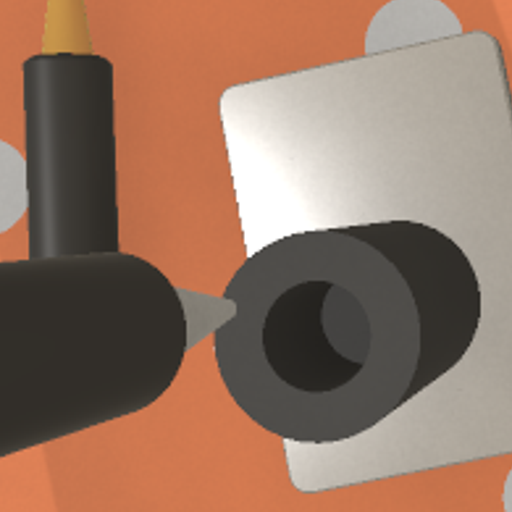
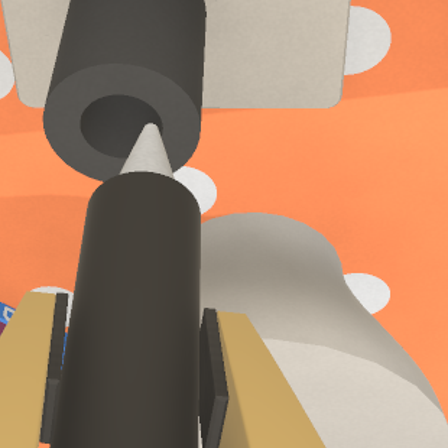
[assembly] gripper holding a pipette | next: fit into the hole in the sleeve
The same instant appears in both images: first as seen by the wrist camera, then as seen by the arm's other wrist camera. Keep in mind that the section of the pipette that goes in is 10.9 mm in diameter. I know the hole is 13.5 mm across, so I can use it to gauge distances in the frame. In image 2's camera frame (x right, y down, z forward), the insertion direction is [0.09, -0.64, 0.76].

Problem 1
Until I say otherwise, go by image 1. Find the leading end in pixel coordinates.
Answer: (228, 309)
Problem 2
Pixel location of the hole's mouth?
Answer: (316, 336)
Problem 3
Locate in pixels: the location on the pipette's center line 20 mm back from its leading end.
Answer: (111, 333)
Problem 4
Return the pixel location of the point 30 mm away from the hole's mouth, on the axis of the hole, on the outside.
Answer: (191, 386)
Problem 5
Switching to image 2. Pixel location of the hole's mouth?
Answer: (121, 127)
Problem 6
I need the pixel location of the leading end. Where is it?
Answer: (150, 129)
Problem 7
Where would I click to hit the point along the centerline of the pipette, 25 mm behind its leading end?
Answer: (141, 241)
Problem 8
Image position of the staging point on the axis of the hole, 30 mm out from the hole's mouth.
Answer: (101, 266)
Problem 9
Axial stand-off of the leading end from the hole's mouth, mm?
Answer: 7.9 mm
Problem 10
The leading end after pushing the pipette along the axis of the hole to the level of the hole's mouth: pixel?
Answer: (154, 96)
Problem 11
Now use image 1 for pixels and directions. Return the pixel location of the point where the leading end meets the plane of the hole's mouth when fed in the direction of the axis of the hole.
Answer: (258, 300)
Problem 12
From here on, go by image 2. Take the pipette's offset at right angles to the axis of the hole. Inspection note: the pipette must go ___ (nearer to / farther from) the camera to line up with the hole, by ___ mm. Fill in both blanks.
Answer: Farther from, 7.1 mm
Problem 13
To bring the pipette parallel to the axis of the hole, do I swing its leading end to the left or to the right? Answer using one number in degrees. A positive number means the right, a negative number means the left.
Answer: 0.7
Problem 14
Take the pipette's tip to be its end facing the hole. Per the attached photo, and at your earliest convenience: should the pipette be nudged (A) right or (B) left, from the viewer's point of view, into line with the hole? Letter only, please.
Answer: B
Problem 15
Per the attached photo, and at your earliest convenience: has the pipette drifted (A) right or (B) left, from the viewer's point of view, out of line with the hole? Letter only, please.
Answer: A
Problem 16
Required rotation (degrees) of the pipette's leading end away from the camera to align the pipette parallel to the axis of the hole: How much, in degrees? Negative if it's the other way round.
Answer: -4.7
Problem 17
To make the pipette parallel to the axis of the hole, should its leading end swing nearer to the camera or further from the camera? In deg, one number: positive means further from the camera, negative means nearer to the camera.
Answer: -4.7
